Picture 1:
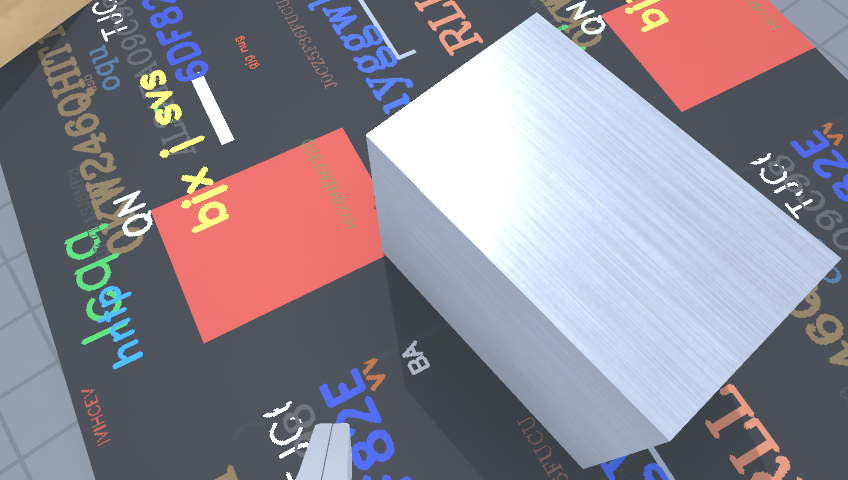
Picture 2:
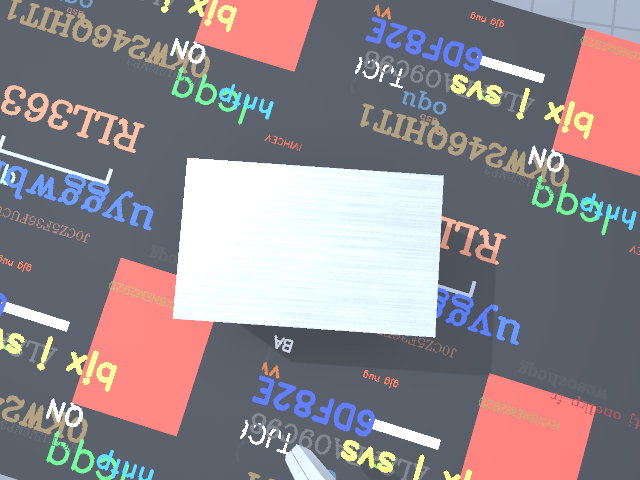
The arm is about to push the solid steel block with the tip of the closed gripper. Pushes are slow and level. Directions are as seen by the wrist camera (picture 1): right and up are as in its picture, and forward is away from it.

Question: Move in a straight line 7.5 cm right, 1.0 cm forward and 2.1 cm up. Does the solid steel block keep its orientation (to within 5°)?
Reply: No

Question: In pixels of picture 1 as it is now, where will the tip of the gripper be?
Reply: [717, 315]

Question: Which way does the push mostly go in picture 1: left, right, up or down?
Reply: right

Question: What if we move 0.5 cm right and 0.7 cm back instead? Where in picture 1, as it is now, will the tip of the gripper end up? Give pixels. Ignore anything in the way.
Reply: [357, 447]

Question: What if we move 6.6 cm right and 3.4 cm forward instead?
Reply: [631, 391]

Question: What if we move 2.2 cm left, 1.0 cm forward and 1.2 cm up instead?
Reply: [231, 362]
